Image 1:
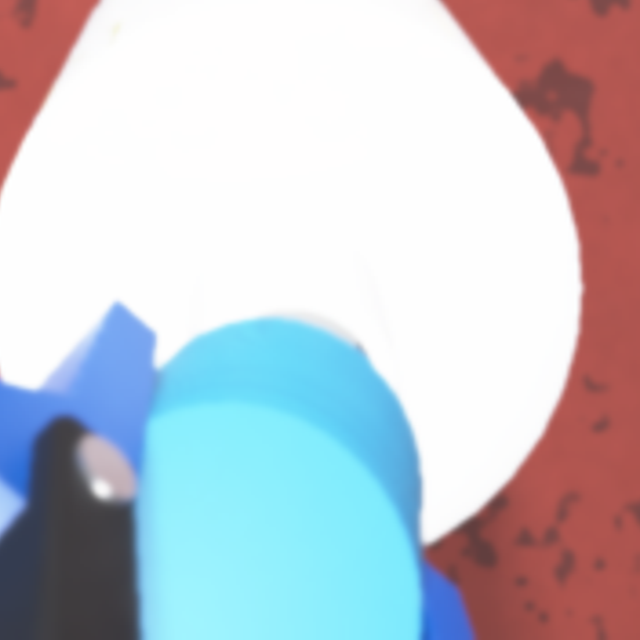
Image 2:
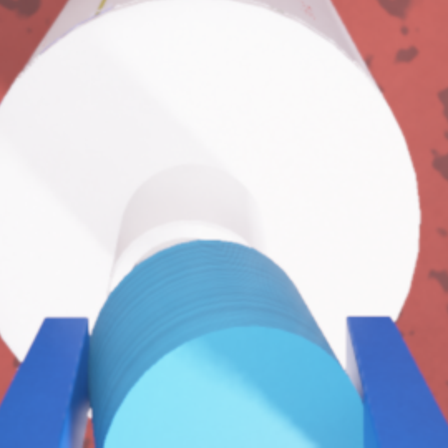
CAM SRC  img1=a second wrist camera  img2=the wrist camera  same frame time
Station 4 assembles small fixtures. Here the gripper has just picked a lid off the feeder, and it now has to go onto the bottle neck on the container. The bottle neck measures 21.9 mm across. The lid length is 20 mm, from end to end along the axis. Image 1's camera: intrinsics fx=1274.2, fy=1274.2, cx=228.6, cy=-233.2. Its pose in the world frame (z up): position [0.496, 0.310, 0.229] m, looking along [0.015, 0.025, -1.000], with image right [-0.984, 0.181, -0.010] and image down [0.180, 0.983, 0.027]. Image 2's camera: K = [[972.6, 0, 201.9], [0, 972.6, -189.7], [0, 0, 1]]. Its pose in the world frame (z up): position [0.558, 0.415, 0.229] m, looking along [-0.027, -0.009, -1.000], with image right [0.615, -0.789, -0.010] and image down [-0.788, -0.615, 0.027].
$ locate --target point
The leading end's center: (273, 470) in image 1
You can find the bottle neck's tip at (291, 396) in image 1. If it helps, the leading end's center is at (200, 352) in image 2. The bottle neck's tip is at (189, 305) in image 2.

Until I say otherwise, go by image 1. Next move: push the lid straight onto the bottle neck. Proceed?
No. Swing the lid's rear end 8.7° right and 7.1° away from the camera, pivoting on its leading end. Shift the lid 2.1 mm right. Then guide it straight on.
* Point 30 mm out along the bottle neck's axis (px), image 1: (306, 604)
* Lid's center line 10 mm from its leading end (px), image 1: (256, 526)
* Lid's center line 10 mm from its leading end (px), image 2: (218, 404)
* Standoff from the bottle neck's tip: 12.7 mm
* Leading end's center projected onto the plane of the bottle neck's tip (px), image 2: (202, 294)
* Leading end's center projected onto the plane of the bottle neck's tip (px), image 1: (269, 395)
